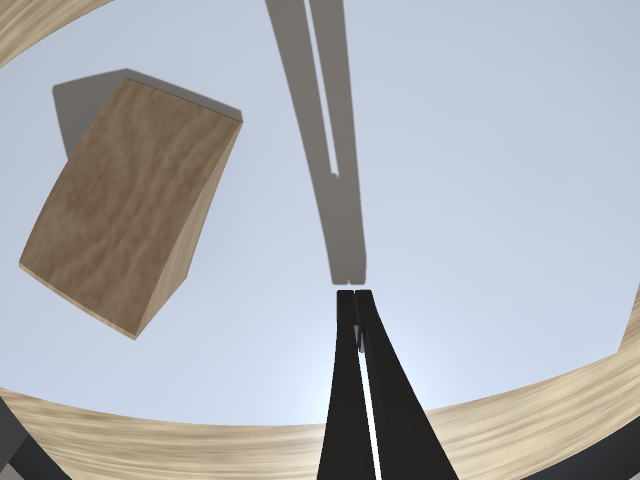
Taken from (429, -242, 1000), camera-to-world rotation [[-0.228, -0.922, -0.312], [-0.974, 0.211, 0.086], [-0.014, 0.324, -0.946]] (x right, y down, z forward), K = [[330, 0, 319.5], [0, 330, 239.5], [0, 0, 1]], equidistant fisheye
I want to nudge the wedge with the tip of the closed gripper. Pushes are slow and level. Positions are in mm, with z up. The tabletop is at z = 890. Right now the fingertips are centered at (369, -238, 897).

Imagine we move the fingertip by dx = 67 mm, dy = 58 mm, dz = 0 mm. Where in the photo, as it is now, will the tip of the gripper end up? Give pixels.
(146, 162)

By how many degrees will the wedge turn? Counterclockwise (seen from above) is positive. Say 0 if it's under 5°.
42

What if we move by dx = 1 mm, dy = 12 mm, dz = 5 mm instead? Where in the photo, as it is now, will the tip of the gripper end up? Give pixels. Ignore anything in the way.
(320, 313)

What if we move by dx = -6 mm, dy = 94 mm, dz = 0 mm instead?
(144, 349)
